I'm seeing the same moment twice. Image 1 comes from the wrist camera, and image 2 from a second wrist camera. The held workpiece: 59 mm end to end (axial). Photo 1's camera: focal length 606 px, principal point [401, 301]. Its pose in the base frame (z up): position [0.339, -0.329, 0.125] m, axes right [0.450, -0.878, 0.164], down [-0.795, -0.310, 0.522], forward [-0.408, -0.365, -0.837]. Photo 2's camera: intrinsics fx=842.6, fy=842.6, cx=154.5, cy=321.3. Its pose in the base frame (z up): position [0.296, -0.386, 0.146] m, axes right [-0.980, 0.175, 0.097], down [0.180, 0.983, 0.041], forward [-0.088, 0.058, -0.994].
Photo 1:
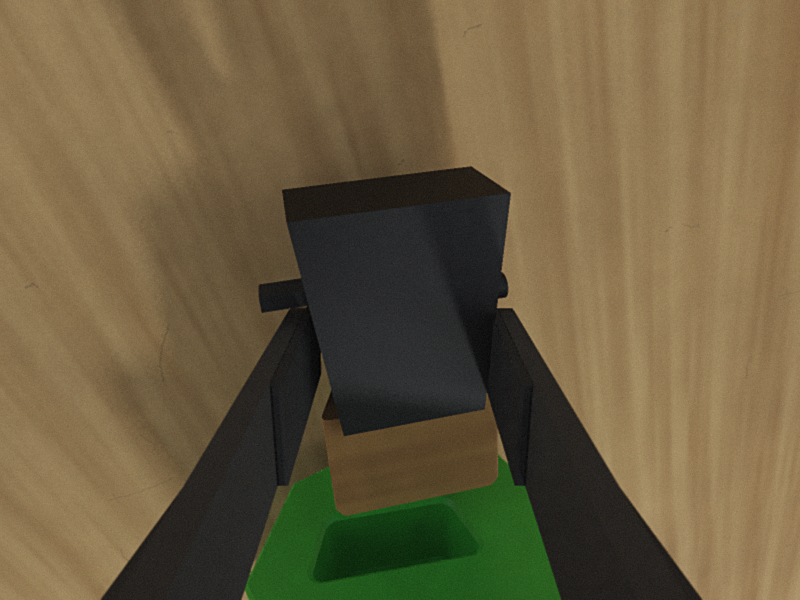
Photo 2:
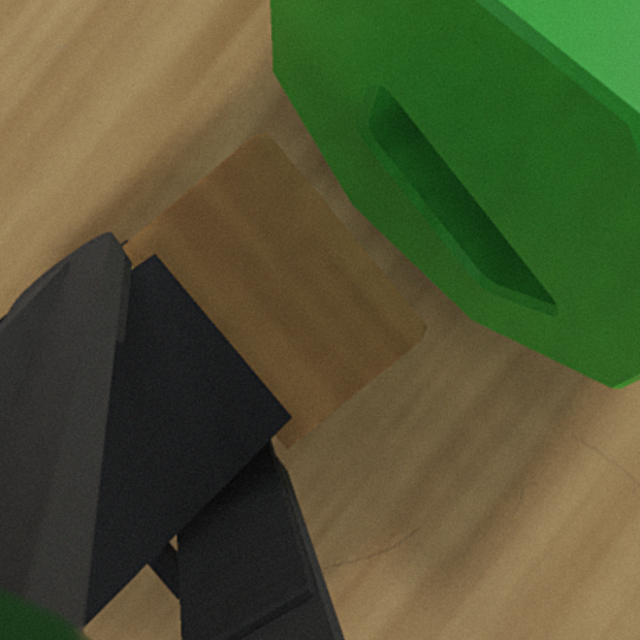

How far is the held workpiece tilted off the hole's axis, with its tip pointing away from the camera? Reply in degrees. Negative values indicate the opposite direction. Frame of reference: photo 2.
-7
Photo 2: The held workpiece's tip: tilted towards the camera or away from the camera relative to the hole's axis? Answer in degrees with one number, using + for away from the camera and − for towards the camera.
-7
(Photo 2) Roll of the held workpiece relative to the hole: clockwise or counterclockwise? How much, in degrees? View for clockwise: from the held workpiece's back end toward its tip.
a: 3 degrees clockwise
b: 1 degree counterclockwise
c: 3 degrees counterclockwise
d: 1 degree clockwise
c
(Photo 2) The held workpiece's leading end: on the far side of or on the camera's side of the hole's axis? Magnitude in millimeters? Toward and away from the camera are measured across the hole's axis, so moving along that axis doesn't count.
2.7 mm to the far side
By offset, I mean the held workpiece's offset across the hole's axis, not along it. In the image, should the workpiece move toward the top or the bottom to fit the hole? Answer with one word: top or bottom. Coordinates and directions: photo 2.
bottom
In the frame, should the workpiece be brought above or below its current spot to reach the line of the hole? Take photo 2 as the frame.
Below
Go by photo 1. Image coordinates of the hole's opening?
[392, 535]
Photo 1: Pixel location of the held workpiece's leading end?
[413, 479]
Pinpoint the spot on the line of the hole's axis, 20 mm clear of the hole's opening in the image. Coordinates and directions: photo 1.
[386, 467]
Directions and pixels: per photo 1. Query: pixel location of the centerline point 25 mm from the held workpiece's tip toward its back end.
[404, 373]
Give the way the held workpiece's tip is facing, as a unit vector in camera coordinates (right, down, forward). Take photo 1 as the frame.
[0.07, 0.90, 0.43]
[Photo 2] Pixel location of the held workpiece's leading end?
[339, 232]
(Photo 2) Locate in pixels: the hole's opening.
[444, 205]
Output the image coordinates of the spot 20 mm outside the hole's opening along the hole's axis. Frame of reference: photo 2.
[322, 312]
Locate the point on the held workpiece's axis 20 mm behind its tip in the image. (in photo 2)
[216, 333]
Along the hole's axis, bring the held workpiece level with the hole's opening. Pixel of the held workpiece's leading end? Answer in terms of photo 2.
[405, 175]
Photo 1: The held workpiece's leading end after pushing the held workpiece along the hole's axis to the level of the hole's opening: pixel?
[415, 515]
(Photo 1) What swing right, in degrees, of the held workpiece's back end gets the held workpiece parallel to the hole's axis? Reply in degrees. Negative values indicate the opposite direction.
1
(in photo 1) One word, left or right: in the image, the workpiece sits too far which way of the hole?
right
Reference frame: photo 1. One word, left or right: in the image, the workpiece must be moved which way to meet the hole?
left
